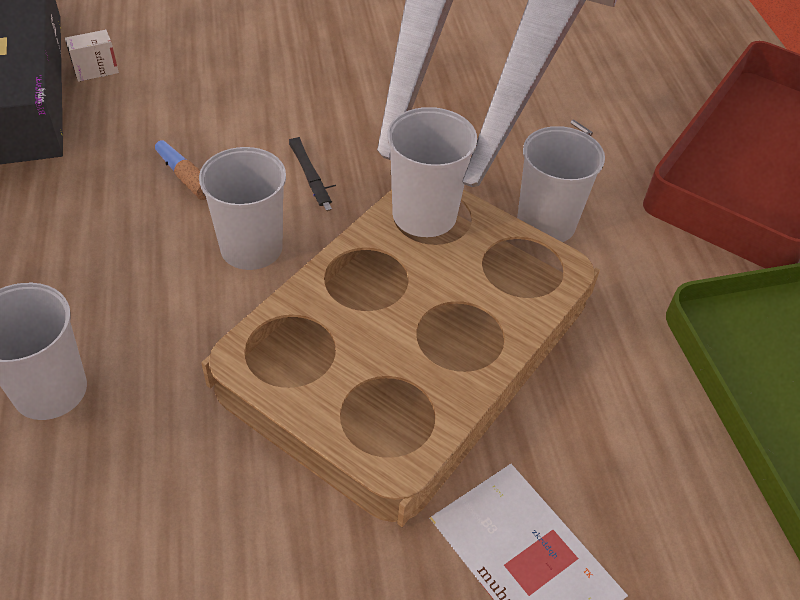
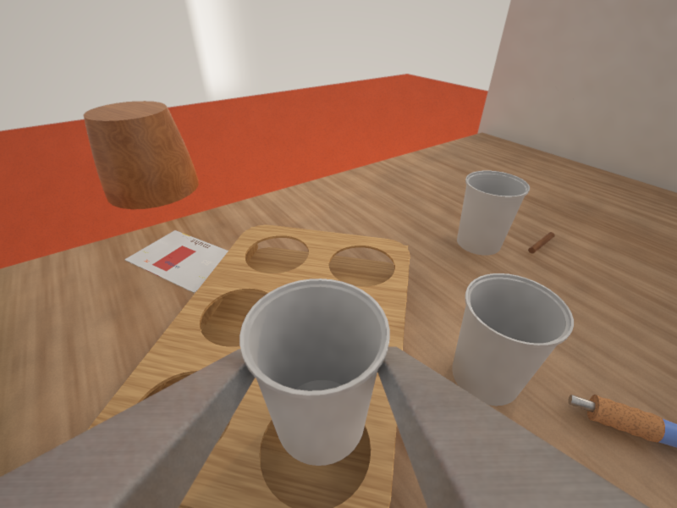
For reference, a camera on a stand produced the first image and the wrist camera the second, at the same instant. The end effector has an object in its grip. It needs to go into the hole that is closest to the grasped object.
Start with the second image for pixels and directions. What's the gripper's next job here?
Shift the object 8.1 mm toward the camera. Then slide it straight in.
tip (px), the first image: (424, 213)
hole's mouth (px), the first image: (432, 216)
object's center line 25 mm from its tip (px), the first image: (427, 183)
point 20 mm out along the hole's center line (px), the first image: (435, 192)
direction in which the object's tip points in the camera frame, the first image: [-0.05, 0.64, 0.77]
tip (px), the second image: (320, 418)
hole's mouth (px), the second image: (315, 446)
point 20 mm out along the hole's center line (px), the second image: (313, 423)
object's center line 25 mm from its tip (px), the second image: (318, 386)
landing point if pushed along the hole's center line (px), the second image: (321, 427)
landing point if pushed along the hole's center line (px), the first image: (423, 223)
